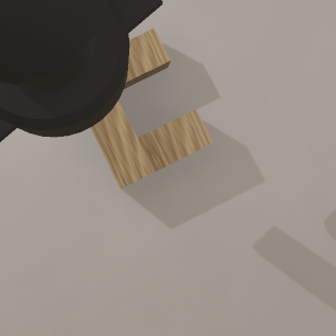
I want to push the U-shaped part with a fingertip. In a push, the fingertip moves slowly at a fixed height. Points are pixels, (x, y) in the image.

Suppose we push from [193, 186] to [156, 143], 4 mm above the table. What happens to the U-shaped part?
It slides along with almost no turn.
